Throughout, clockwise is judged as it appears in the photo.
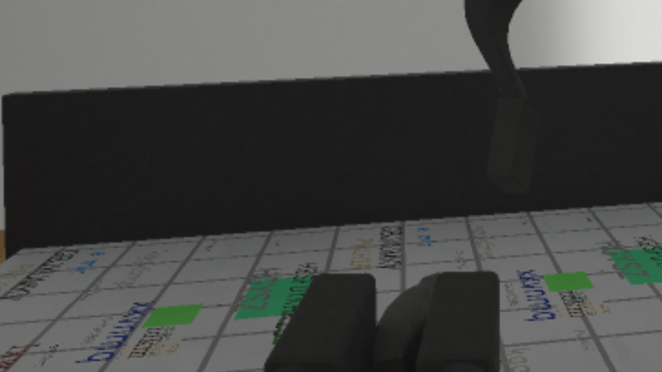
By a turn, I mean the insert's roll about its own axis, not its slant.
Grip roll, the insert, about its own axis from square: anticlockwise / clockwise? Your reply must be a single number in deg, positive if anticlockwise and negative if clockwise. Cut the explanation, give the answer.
17
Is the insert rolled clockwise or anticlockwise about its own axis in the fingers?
anticlockwise
